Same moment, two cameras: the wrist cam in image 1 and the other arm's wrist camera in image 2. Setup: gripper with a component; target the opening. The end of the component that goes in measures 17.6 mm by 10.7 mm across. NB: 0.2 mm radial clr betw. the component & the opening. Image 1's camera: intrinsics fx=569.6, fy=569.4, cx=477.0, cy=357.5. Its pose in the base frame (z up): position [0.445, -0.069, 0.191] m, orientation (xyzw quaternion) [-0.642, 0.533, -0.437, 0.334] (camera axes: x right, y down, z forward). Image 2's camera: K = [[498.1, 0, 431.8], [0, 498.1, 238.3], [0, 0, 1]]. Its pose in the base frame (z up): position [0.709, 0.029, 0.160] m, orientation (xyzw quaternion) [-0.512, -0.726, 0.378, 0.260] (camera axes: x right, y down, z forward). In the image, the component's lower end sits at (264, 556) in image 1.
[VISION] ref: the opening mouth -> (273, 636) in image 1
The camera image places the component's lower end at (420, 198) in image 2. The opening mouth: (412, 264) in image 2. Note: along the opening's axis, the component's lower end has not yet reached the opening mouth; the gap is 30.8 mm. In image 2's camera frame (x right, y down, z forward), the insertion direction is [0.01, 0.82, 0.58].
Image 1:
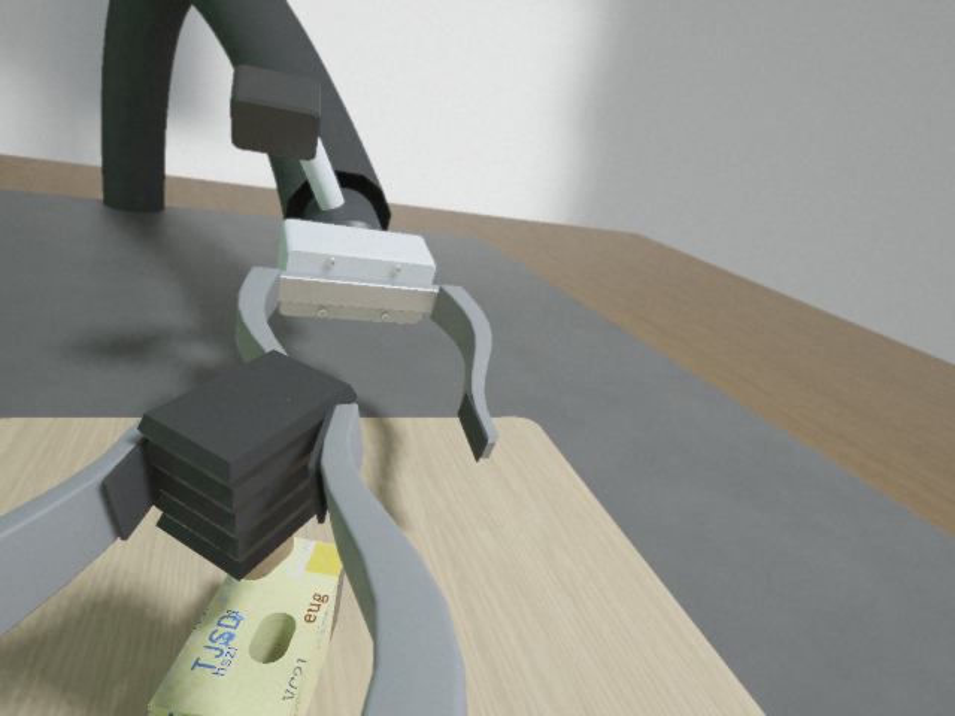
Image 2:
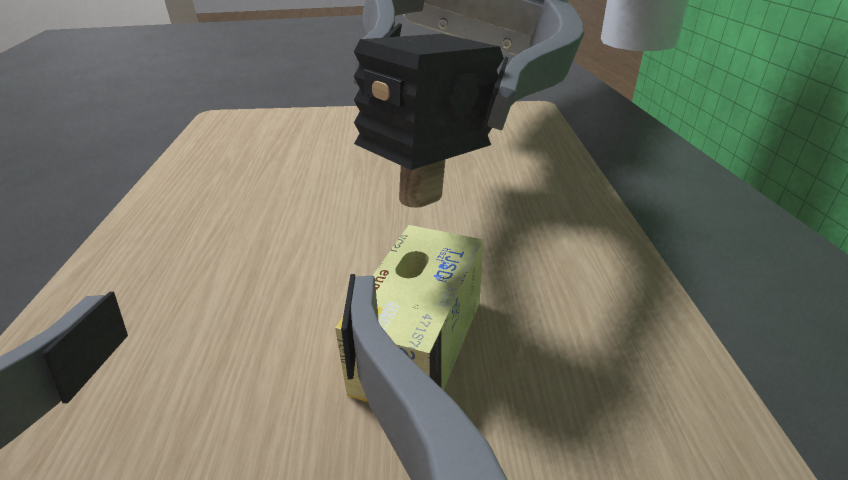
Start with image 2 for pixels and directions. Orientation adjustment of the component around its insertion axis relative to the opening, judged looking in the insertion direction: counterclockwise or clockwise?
counterclockwise
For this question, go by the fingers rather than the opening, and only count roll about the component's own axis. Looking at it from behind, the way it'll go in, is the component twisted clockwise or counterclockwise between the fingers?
clockwise
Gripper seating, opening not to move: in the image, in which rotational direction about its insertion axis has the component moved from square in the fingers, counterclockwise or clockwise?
Clockwise
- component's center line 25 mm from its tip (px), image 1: (260, 489)
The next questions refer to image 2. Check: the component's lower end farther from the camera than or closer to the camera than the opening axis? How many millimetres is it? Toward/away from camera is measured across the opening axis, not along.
1.2 mm closer
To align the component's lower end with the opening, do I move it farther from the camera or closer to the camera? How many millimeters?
1.2 mm farther
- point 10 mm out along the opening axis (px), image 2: (411, 244)
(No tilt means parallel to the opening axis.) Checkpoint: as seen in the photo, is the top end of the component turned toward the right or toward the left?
right
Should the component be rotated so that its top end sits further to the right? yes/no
no
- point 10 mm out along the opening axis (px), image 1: (275, 612)
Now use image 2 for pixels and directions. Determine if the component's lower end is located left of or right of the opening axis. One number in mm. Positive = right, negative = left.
4.0
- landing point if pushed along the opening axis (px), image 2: (422, 265)
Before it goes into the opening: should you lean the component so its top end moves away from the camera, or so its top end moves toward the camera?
toward
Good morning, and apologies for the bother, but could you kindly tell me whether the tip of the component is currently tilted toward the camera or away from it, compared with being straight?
Toward
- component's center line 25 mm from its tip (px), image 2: (425, 131)
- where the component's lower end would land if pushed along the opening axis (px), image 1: (258, 635)
